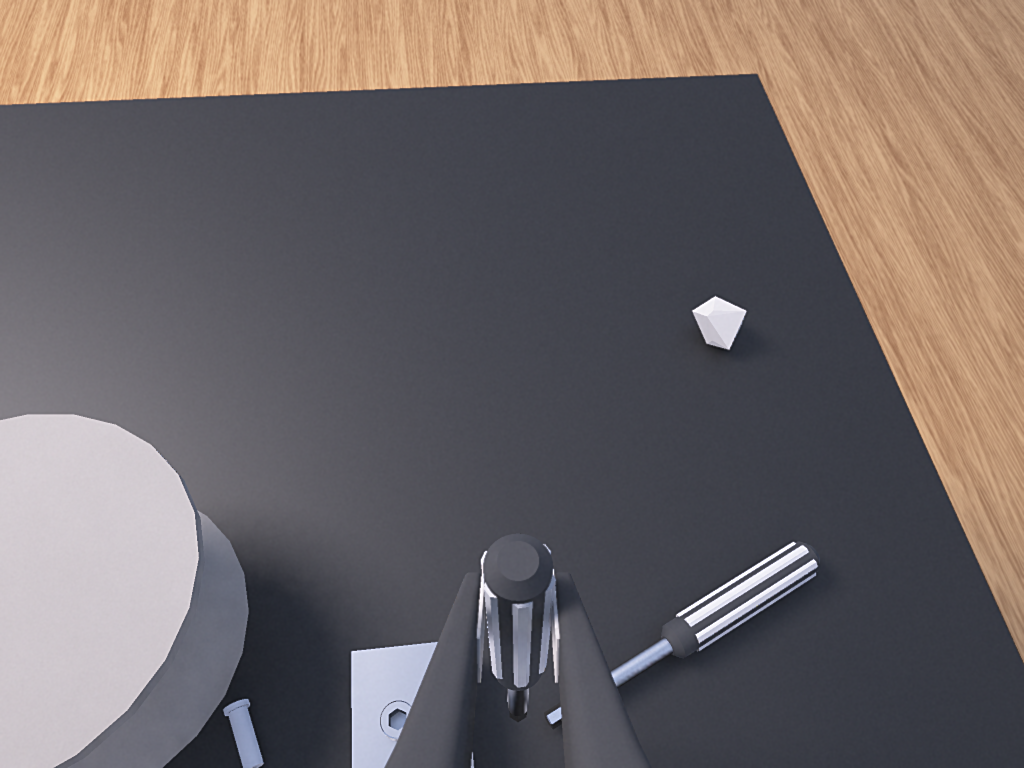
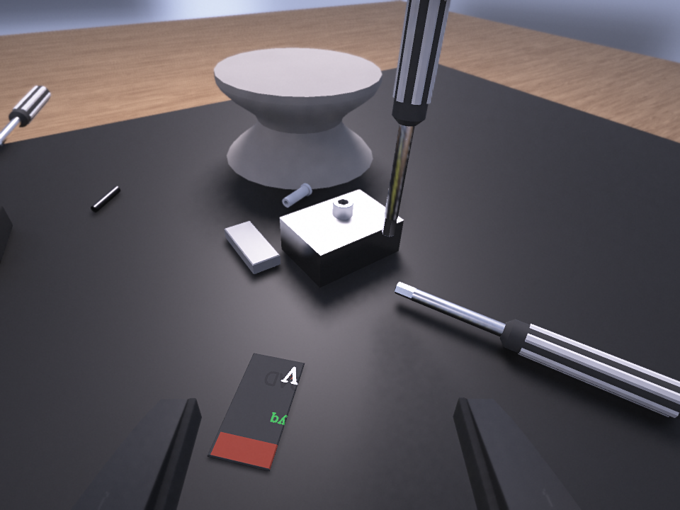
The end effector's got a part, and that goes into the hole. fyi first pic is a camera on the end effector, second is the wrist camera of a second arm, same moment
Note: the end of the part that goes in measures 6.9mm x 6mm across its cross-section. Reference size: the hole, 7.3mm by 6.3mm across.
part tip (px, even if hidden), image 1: (518, 712)
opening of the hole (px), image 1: (397, 719)
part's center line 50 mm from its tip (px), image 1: (518, 673)
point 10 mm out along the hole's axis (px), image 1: (395, 715)
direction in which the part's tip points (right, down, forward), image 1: [0.00, 0.58, 0.81]
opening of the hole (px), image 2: (343, 201)
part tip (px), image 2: (387, 233)
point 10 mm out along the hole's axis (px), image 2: (344, 186)
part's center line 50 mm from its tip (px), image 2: (404, 138)
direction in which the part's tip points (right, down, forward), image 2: [-0.08, 0.82, 0.57]
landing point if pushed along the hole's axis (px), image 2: (387, 239)
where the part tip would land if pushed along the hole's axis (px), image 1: (517, 713)
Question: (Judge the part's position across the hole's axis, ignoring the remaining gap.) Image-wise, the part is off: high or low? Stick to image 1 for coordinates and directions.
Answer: High
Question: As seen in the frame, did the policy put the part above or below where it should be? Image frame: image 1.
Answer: Above
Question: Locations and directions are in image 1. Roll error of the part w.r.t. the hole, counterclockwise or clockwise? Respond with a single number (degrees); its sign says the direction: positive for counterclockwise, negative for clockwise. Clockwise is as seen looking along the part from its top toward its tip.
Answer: -6.8
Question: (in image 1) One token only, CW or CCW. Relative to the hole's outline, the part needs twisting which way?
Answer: CCW
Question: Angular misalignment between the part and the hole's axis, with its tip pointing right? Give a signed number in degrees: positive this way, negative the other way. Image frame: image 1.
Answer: 3.1
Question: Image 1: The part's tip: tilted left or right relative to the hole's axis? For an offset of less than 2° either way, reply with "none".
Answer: right
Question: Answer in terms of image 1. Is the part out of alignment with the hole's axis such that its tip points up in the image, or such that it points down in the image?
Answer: down
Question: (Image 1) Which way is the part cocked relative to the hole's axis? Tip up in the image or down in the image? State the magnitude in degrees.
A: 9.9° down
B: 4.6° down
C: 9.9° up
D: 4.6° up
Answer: B
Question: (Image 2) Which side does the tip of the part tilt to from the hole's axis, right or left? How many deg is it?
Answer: left, 2.0°
